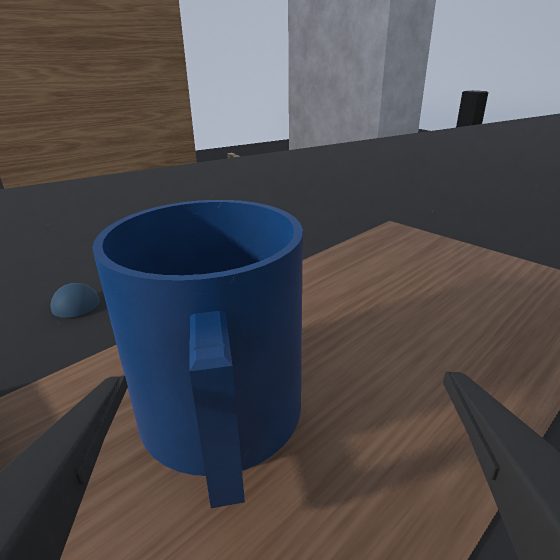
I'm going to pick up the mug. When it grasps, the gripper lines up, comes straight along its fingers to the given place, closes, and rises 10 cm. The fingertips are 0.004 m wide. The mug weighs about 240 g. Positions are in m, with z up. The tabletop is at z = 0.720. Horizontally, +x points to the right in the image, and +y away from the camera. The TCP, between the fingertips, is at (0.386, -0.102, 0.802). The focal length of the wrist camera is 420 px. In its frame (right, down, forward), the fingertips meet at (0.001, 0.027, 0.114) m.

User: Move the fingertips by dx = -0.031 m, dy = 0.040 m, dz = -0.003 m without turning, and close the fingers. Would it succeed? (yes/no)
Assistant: yes

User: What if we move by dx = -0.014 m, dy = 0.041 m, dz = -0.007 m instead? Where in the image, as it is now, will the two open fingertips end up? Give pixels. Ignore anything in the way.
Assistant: (127, 319) and (362, 316)

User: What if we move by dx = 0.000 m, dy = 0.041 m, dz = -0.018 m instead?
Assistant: (171, 341) and (398, 338)

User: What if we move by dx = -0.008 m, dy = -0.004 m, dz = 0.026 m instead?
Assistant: (65, 307) and (432, 302)
